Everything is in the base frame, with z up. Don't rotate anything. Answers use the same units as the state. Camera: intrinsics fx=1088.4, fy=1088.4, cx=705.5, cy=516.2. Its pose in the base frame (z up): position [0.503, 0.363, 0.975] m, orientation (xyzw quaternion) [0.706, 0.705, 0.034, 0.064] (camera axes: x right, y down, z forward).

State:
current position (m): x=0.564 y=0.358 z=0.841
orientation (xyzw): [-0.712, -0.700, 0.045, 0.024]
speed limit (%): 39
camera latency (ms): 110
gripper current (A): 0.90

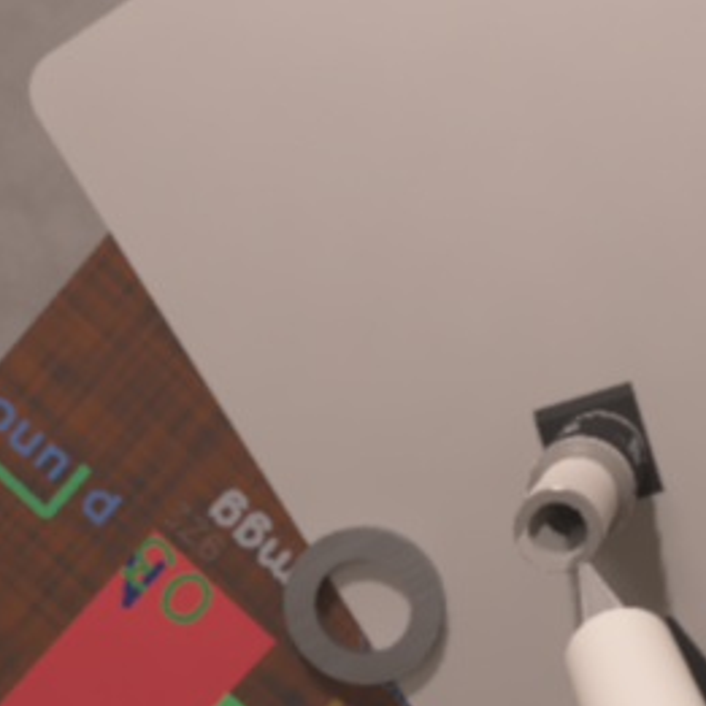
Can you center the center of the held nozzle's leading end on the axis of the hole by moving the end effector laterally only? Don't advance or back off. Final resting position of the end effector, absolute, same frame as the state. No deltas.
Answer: x=0.561 y=0.350 z=0.842
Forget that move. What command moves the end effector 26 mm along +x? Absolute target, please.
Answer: x=0.590 y=0.358 z=0.841
